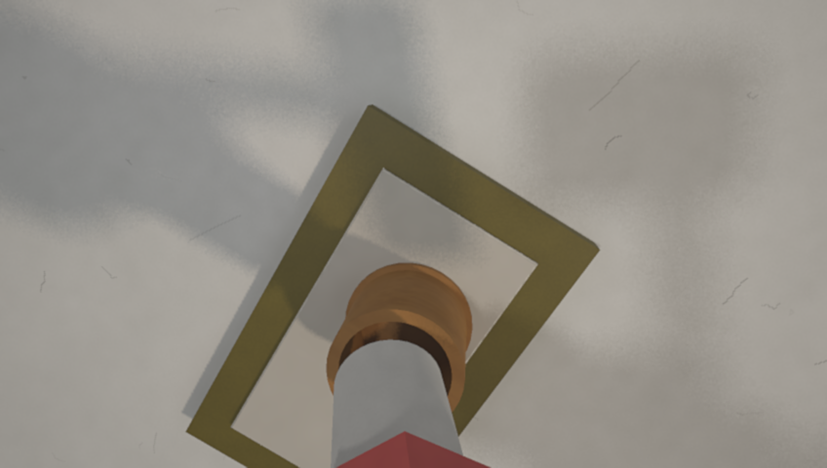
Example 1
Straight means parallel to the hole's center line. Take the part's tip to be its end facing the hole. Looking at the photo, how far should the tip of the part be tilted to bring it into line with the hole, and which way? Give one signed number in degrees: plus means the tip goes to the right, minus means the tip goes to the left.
13°
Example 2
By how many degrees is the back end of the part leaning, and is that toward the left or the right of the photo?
13°, toward the right.
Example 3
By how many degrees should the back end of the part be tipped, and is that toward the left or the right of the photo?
13°, toward the left.
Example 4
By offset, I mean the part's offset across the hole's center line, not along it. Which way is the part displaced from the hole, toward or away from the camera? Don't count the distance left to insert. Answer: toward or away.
toward
